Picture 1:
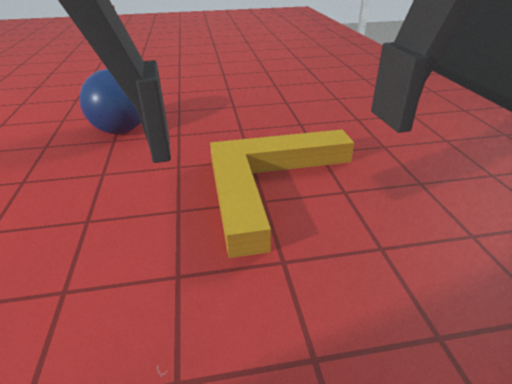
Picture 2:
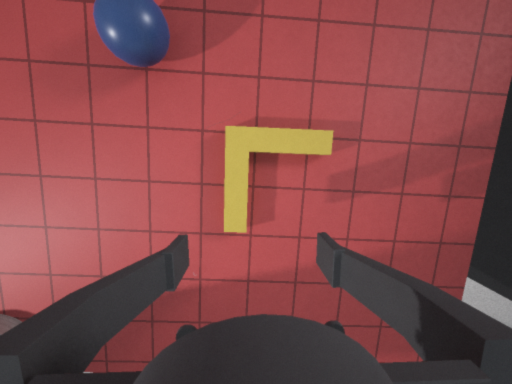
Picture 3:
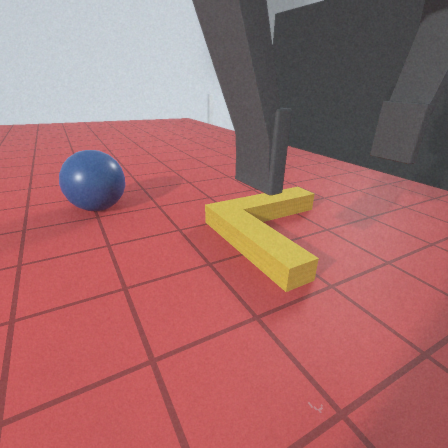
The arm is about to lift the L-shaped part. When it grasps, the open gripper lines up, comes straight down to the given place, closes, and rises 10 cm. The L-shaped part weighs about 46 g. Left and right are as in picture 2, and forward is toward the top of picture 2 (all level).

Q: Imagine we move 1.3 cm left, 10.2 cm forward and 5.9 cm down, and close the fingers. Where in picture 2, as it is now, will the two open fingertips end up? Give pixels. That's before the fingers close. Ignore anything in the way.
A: (187, 115) and (286, 116)

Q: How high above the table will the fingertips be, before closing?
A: 0.2 cm

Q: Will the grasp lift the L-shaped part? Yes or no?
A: No

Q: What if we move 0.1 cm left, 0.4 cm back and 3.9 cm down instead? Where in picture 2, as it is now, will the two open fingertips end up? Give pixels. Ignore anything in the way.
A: (200, 235) and (301, 233)

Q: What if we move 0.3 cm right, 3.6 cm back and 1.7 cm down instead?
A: (201, 283) and (312, 280)

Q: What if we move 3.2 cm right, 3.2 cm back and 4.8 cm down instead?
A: (238, 260) and (331, 258)
